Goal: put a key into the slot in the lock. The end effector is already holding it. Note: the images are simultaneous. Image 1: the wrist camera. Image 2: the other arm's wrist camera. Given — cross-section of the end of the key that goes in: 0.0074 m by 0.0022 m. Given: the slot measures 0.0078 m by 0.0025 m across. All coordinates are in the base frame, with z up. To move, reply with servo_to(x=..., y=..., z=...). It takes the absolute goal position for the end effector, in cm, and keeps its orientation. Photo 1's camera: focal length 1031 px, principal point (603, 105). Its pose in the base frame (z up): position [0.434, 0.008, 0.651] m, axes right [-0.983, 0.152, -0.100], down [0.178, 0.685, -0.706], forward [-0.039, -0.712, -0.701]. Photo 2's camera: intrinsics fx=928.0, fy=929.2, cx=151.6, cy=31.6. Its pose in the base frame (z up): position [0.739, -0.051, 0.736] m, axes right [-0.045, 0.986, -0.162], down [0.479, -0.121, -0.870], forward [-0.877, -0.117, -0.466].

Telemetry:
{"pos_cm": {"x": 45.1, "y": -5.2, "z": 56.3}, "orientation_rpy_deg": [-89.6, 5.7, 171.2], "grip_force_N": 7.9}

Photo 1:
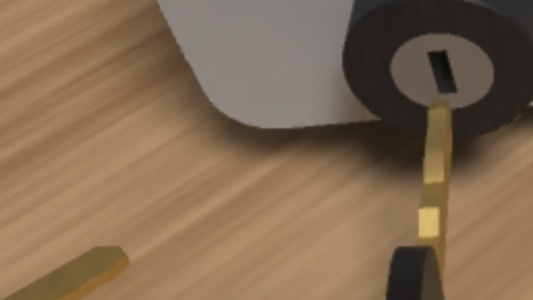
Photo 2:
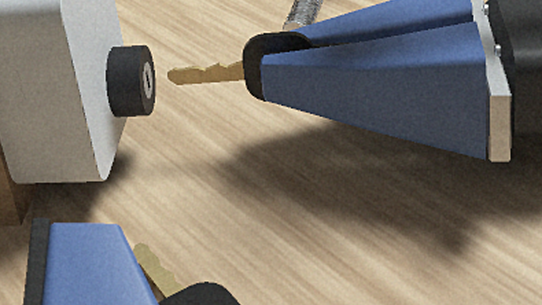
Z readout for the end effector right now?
56.3 cm
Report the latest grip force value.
7.9 N
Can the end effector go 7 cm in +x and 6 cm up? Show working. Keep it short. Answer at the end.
Now at {"x": 45.1, "y": -5.2, "z": 56.3}
Move by {"x": 7.0, "y": 0.0, "z": 6.0}
x: 45.1 + 7.0 = 52.1
y: -5.2 + 0.0 = -5.2
z: 56.3 + 6.0 = 62.3
=> servo_to(x=52.1, y=-5.2, z=62.3)
